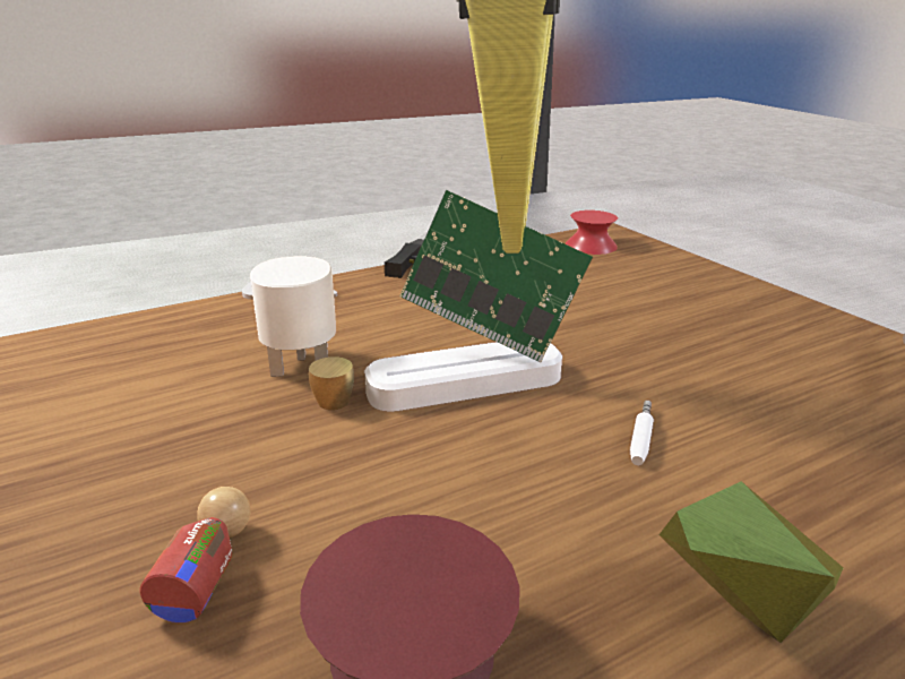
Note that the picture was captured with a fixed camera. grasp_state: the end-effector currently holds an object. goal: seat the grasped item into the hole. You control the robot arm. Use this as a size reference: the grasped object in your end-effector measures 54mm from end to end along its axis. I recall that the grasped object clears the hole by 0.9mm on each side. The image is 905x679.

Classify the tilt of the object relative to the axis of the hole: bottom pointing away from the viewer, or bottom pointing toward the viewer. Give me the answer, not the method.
Toward
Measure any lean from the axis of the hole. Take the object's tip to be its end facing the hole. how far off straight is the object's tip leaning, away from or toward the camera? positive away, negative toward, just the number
-14°
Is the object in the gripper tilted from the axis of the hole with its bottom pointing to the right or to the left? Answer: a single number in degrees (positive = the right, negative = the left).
-23
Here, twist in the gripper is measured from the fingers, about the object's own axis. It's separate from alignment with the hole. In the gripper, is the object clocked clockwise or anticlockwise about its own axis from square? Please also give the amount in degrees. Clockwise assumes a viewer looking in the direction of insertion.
3° clockwise
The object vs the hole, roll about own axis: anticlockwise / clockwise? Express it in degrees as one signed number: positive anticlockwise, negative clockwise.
-29
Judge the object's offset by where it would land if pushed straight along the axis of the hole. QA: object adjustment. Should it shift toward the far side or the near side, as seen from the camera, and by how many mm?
Near side, 7.1 mm
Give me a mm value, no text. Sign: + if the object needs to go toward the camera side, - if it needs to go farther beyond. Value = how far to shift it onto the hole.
7.1
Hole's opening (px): (465, 362)
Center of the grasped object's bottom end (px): (469, 329)
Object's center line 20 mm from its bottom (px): (487, 290)
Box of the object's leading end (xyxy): [402, 297, 538, 361]
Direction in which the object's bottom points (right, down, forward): [-0.41, 0.89, 0.20]
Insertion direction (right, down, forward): [0.00, 0.90, 0.44]
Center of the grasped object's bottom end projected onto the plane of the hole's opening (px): (469, 355)
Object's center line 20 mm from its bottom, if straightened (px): (470, 289)
